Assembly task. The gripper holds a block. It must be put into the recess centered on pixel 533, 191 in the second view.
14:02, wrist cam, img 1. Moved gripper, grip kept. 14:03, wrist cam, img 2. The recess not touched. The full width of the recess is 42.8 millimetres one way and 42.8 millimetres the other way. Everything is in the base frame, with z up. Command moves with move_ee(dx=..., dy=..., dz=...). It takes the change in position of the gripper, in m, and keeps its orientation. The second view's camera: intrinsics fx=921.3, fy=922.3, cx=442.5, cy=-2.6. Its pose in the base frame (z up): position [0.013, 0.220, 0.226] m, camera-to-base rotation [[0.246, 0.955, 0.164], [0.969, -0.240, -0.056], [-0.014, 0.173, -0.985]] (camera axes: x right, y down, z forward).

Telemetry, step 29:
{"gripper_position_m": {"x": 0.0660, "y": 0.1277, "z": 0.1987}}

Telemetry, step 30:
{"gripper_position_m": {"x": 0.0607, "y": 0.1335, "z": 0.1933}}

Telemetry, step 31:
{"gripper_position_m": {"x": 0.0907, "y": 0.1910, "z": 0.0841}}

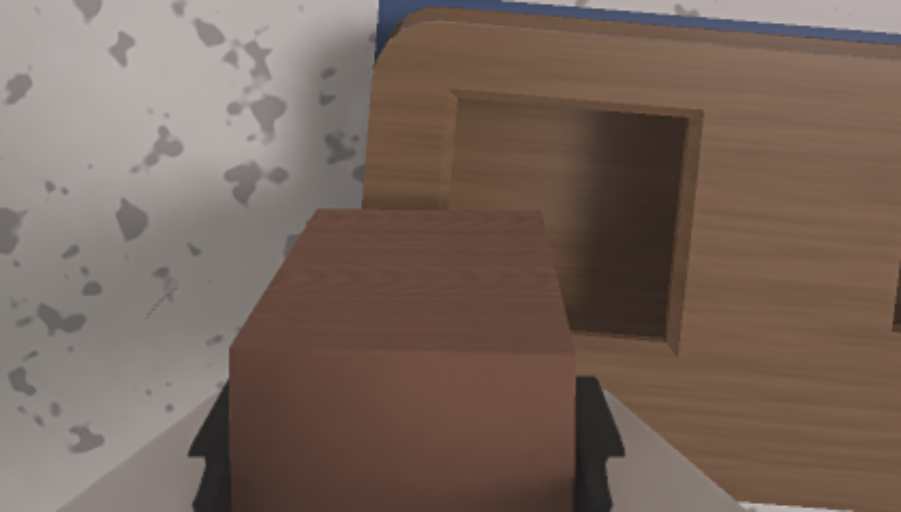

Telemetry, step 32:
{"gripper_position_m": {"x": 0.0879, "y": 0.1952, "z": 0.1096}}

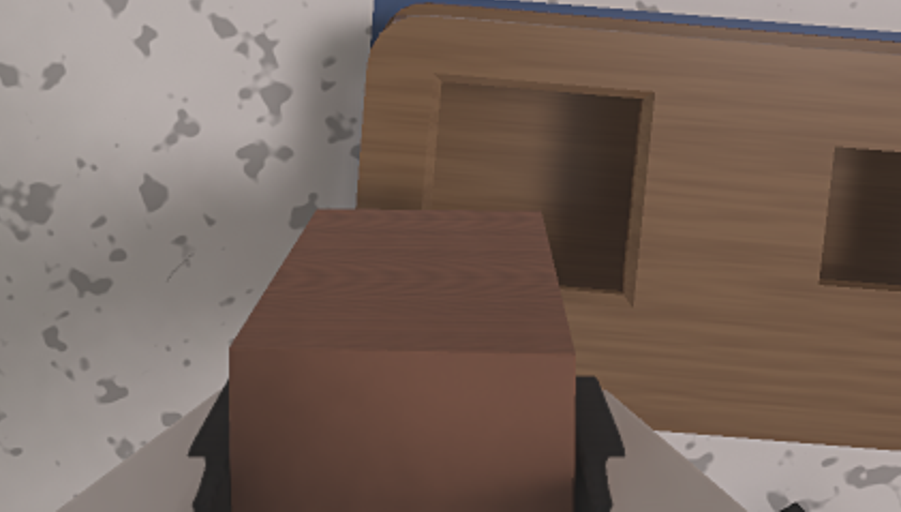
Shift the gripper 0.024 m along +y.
move_ee(dx=0.0000, dy=0.0240, dz=0.0000)
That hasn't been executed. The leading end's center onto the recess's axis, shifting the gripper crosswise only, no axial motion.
move_ee(dx=-0.0062, dy=0.0237, dz=-0.0014)
